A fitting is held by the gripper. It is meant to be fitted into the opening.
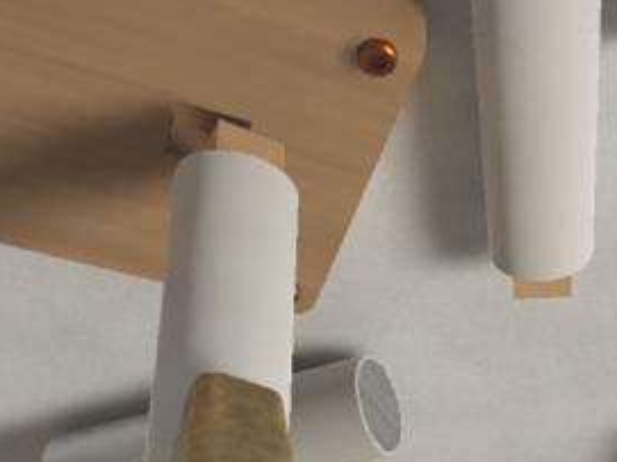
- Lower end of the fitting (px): [239, 152]
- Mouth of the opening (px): [206, 138]
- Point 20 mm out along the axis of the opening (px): [190, 250]
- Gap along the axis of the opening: 5.3 mm
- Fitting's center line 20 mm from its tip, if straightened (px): [224, 269]
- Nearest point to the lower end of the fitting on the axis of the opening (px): [202, 166]
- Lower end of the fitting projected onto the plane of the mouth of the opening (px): [243, 124]

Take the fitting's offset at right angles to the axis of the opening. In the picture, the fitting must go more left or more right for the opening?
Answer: More left

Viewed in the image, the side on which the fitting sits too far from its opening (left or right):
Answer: Right

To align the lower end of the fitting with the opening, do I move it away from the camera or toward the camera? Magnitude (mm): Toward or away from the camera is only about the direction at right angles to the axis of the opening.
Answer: 3.7 mm away

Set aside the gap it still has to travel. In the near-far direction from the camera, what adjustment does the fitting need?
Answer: Move it farther from the camera.

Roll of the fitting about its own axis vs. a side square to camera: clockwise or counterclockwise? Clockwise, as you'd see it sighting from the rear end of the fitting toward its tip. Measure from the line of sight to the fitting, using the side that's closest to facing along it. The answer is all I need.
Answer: Clockwise

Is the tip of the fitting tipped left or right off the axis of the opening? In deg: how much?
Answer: 2.4 degrees left

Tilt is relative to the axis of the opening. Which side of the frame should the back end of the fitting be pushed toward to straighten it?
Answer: Left

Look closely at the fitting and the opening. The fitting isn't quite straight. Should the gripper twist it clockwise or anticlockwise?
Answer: anticlockwise

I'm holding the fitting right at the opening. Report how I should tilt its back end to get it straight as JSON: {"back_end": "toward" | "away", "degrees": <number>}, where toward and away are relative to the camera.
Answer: {"back_end": "toward", "degrees": 1.9}
